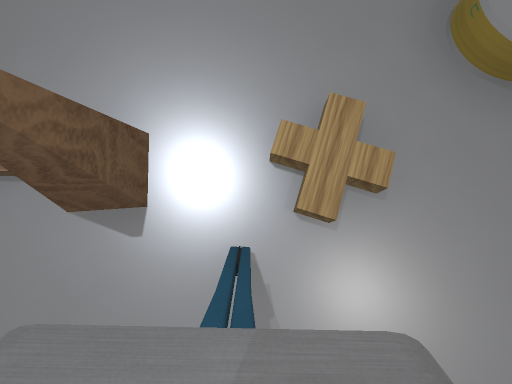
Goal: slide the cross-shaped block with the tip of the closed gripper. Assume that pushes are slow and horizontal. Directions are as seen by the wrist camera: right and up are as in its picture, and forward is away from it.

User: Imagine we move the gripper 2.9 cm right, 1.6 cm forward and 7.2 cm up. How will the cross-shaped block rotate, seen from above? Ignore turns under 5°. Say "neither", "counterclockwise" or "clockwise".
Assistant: clockwise
